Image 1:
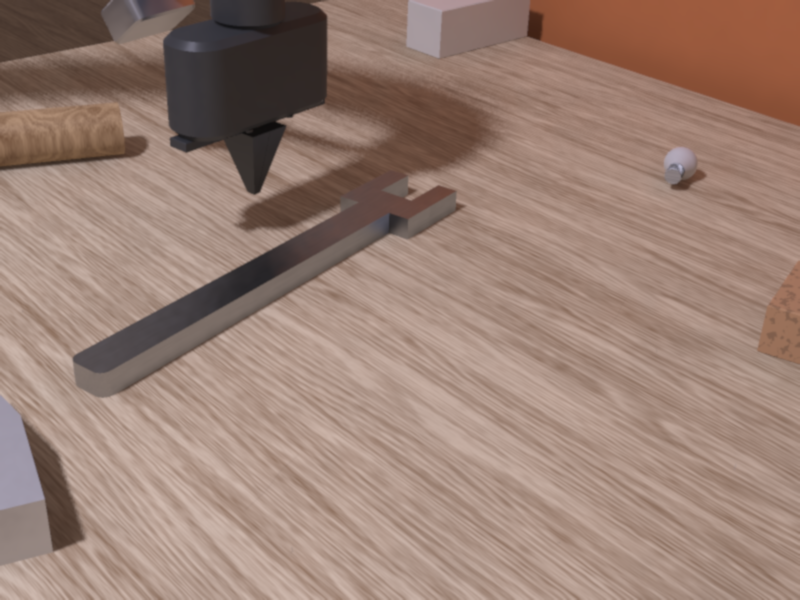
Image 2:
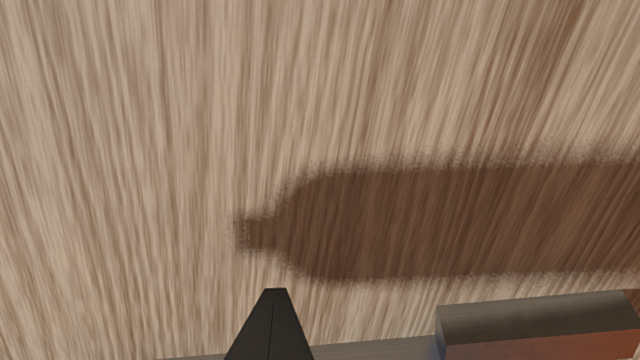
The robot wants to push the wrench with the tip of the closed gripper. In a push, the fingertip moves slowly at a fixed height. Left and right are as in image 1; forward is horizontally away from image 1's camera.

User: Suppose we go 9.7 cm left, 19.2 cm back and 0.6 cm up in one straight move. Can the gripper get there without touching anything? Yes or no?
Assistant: Yes
